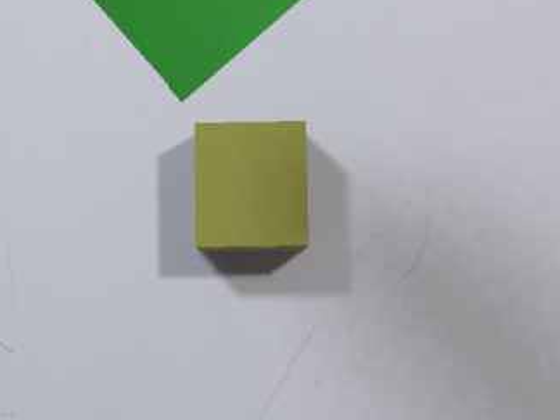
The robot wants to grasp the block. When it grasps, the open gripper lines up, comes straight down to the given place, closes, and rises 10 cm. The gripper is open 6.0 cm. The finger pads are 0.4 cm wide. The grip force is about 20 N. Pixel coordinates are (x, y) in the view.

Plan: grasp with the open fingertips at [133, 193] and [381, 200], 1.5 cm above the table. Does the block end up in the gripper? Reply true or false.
true
